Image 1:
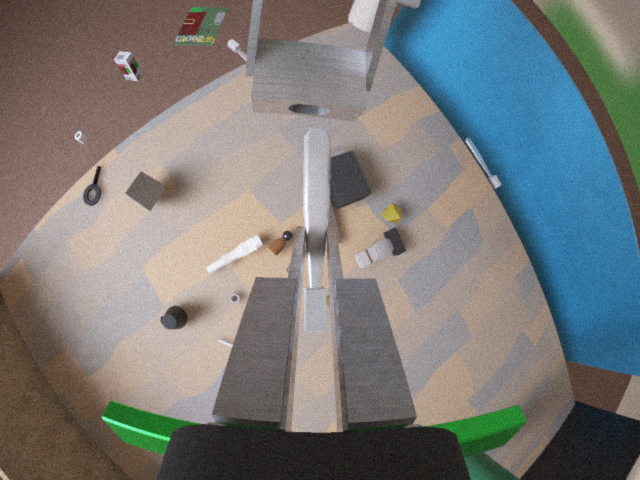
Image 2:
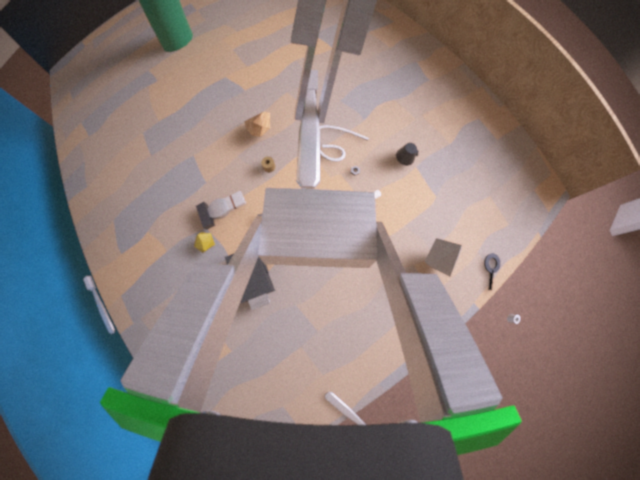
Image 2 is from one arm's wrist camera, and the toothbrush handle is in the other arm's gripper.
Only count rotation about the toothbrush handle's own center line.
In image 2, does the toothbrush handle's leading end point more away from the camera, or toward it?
Toward
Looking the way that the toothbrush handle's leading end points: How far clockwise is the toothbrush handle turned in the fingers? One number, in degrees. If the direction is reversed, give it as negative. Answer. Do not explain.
10
